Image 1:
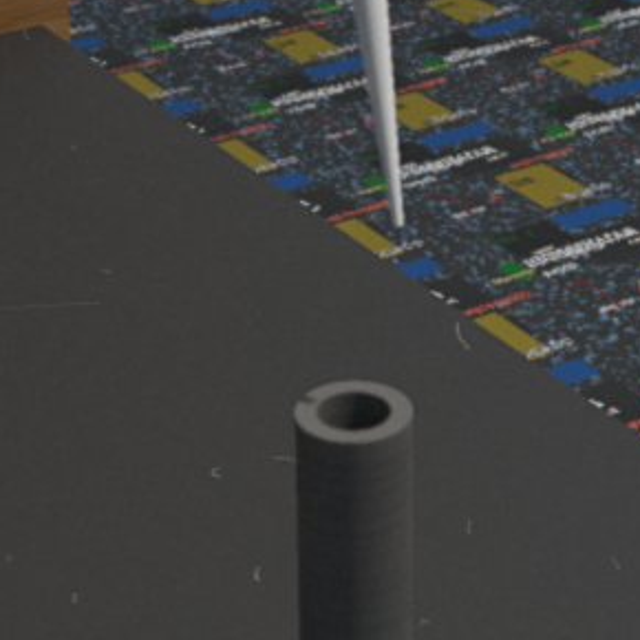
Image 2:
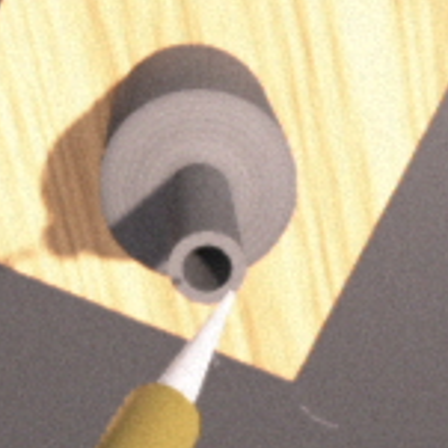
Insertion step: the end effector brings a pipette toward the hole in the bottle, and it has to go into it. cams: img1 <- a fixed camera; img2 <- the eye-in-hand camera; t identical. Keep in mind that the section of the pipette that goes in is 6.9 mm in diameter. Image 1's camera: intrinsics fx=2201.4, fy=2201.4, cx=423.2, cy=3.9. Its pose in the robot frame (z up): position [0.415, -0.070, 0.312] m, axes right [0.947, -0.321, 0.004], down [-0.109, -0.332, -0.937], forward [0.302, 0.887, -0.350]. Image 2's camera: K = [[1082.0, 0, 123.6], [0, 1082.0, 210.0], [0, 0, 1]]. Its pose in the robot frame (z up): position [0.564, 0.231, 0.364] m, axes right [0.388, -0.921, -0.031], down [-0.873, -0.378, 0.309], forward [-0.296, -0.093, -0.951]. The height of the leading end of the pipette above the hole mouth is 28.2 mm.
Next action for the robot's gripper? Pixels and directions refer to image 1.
Tilt the pipette's back end 7° right and 12° towards the camera, pivoting on its tip. Move the pipette 6.3 mm left and 1.6 mm towards the camera. Then guide it straight in.
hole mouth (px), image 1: (353, 411)
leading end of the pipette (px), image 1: (398, 225)
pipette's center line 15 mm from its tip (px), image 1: (384, 118)
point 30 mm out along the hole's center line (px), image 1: (352, 218)
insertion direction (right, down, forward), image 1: [0.00, 0.94, 0.35]
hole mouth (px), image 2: (207, 268)
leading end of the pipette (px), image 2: (229, 294)
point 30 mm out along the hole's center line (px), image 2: (214, 327)
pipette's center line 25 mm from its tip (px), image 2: (201, 344)
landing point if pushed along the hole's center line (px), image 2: (221, 243)
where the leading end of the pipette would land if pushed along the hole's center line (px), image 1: (398, 404)
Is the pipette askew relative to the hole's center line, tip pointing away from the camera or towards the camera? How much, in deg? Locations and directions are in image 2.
5° away
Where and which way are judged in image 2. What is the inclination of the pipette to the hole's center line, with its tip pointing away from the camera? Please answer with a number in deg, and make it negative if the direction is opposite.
5
